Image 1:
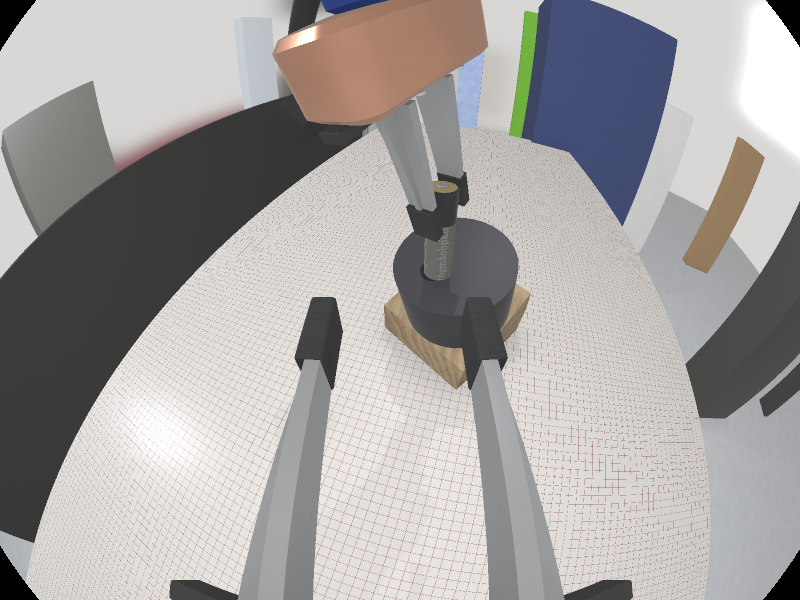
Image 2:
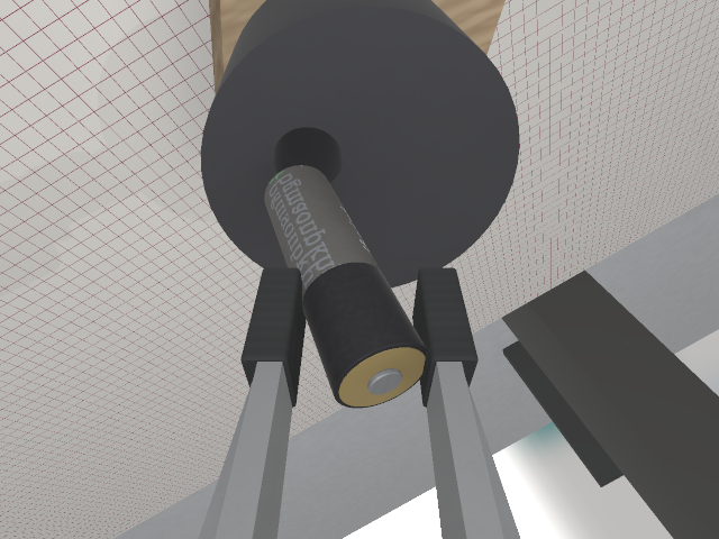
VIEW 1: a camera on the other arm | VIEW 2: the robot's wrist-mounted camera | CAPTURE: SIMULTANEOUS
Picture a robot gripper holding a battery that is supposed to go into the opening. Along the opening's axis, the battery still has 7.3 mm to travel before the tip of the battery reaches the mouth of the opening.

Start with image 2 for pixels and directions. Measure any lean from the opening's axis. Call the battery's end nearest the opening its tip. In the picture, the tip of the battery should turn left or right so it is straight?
right

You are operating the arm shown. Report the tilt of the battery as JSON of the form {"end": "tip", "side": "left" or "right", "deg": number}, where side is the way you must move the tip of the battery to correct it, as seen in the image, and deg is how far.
{"end": "tip", "side": "right", "deg": 15}

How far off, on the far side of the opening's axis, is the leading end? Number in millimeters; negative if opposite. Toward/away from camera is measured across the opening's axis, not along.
8.2

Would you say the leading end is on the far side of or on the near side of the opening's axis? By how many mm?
8.2 mm to the far side

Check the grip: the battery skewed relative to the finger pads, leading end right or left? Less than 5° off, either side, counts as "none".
Left
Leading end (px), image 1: [437, 271]
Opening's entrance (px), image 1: [432, 270]
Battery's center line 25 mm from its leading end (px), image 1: [439, 244]
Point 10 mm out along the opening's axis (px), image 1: [431, 262]
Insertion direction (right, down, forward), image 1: [0.19, 0.54, 0.82]
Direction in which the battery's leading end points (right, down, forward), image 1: [0.03, 0.71, 0.71]
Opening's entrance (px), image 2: [308, 160]
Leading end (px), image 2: [297, 195]
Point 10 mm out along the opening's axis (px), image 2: [308, 176]
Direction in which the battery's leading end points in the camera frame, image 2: [-0.35, -0.65, 0.68]
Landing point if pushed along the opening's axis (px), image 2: [298, 182]
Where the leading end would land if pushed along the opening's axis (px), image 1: [438, 277]
